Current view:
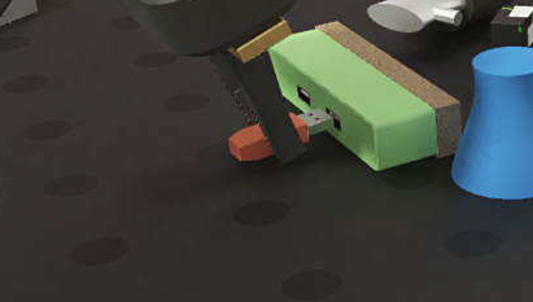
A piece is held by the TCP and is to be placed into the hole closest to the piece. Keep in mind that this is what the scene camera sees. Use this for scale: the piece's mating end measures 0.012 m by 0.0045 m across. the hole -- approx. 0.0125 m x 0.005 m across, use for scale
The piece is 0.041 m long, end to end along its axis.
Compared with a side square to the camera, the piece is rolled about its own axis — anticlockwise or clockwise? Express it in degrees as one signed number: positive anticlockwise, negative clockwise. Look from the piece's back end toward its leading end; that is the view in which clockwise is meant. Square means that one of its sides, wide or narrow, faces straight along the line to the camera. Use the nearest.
-28
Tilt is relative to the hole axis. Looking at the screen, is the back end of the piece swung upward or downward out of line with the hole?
downward
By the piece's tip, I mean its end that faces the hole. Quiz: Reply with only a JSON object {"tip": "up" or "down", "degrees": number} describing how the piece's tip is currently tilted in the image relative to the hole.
{"tip": "up", "degrees": 5}
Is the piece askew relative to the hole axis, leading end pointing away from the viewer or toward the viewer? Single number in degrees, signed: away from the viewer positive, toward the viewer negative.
1
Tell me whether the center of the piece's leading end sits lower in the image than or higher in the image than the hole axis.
higher
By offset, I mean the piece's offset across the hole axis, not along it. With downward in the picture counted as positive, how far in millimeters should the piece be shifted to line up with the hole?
+1.4 mm
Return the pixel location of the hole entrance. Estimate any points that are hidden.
[333, 119]
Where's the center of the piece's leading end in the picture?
[327, 117]
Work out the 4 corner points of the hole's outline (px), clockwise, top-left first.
[326, 108], [339, 118], [340, 129], [327, 119]
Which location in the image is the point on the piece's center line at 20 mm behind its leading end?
[282, 132]
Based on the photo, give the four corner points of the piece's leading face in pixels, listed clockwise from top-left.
[319, 107], [333, 117], [334, 127], [320, 117]
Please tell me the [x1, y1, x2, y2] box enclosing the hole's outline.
[326, 108, 340, 129]
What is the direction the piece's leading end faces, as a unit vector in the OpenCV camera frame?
[0.82, -0.31, 0.49]
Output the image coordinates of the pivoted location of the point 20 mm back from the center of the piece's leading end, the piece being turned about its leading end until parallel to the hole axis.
[281, 129]
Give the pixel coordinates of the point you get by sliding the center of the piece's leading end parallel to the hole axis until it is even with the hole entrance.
[331, 116]
